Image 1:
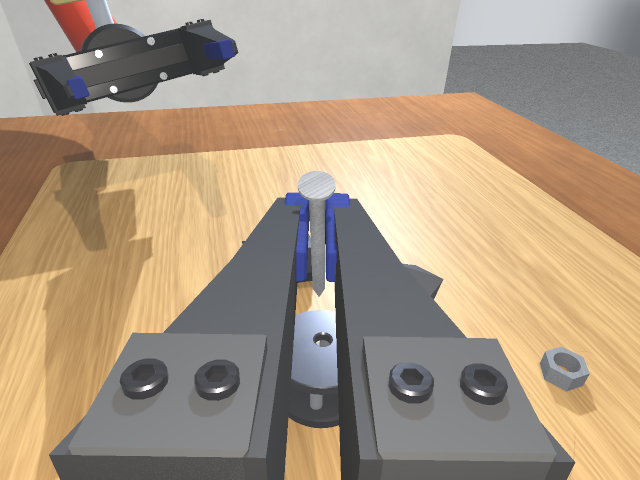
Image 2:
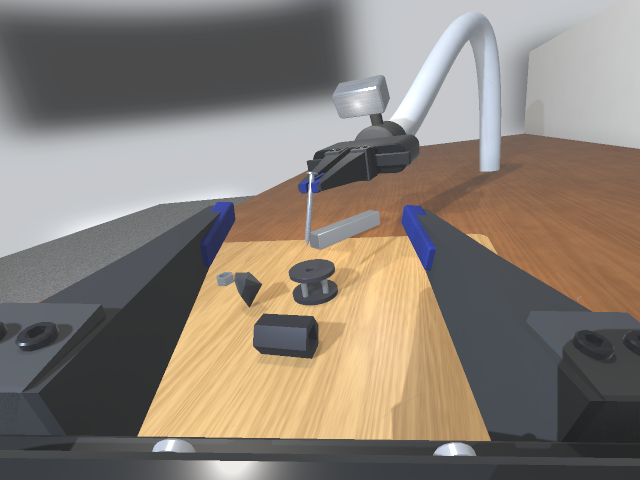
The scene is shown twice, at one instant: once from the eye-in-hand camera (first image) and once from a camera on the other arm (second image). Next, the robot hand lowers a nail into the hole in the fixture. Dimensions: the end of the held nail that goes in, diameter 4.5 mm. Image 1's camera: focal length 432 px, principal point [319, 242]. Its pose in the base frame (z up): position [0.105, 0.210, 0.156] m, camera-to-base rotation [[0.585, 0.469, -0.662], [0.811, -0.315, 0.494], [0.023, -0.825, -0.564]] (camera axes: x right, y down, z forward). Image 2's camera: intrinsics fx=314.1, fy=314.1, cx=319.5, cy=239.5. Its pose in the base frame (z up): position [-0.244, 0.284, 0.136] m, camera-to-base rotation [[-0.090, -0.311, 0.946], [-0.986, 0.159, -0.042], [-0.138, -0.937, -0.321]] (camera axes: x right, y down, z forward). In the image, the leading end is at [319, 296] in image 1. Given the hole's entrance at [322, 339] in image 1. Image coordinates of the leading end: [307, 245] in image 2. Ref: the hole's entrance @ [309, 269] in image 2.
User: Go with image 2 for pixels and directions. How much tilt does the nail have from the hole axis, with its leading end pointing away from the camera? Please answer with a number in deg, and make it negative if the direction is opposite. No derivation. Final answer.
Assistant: -15

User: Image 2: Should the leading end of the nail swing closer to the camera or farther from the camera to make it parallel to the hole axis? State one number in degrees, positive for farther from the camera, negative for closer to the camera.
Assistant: 15

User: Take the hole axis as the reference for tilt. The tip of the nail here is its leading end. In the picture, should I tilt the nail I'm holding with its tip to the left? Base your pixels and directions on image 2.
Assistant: No

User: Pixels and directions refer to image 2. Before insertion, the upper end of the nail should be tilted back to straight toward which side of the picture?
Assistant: Left

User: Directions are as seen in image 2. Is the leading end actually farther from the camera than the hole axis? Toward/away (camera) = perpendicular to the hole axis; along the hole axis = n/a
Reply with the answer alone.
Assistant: no

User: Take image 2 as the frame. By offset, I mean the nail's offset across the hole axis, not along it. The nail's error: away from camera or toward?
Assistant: Toward the camera.

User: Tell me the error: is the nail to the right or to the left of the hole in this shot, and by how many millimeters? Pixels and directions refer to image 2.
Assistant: To the right, 1.3 millimeters

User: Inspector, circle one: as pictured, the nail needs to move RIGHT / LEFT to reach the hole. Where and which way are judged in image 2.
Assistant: Left
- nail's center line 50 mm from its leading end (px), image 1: [317, 211]
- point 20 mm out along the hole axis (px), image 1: [324, 302]
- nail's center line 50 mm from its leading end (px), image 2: [311, 186]
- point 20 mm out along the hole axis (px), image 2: [305, 248]
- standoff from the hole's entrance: 22.6 mm
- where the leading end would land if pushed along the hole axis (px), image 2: [311, 270]
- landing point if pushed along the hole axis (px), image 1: [317, 338]
